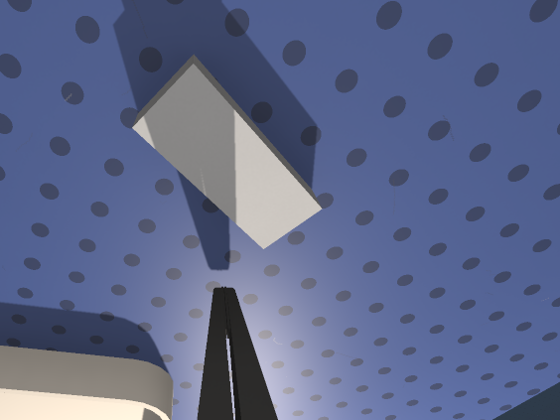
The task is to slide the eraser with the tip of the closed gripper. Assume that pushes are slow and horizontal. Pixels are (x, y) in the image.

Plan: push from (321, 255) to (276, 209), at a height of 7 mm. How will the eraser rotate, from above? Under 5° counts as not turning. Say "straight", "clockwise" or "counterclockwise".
straight
